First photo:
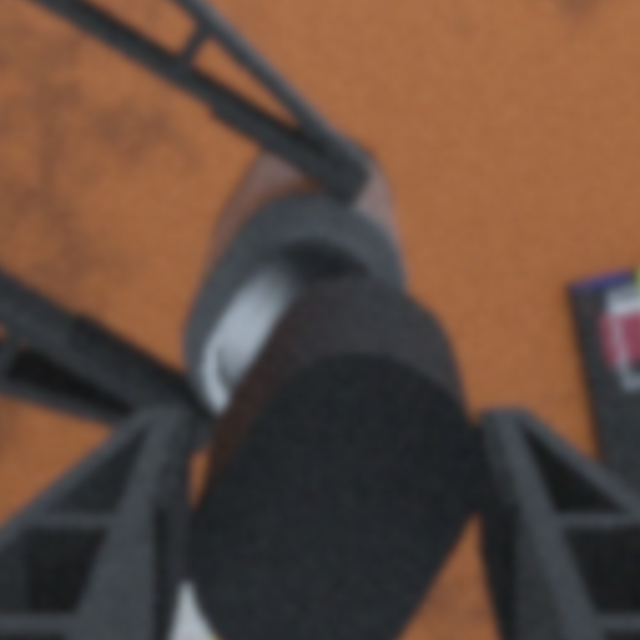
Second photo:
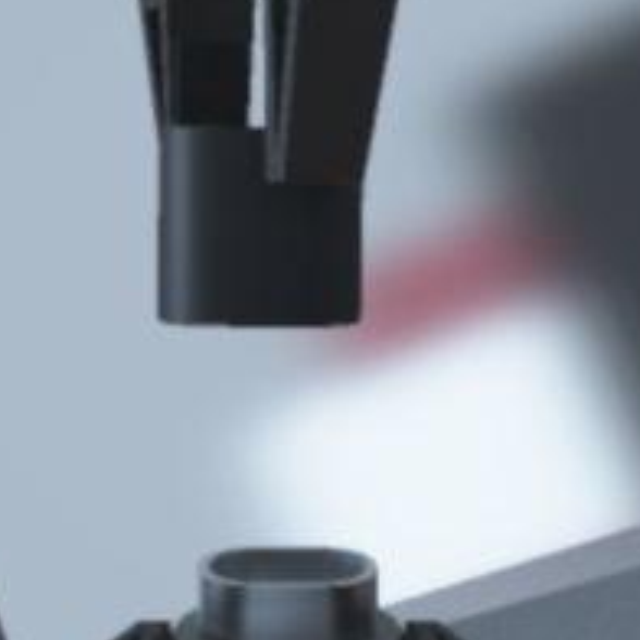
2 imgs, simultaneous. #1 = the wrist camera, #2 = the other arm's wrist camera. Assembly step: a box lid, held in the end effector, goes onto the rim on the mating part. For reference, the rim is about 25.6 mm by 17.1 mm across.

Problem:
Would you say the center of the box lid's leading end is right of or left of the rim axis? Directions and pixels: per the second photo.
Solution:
left
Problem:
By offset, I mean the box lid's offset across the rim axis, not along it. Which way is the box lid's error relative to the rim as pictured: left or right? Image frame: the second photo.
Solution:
Left
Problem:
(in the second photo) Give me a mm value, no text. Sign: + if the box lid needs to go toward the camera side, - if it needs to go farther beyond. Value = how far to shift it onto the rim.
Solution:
3.3
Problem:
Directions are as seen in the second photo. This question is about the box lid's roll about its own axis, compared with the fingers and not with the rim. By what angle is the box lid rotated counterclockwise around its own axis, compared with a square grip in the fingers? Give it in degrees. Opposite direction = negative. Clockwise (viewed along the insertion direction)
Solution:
-32
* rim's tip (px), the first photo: [293, 336]
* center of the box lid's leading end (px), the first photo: [334, 413]
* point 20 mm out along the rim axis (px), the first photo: [289, 386]
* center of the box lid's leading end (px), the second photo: [259, 320]
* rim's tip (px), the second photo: [287, 564]
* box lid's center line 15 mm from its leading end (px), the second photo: [260, 217]
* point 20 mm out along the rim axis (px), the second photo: [287, 426]
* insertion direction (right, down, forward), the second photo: [0.00, 1.00, 0.06]
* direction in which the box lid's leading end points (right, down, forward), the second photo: [-0.01, 1.00, 0.06]
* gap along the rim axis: 34.9 mm
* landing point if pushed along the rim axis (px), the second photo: [259, 557]
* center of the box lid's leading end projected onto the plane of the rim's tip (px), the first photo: [332, 322]
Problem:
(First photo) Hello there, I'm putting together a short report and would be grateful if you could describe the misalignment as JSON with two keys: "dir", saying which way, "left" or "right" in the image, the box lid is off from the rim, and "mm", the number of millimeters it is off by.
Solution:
{"dir": "right", "mm": 4.9}
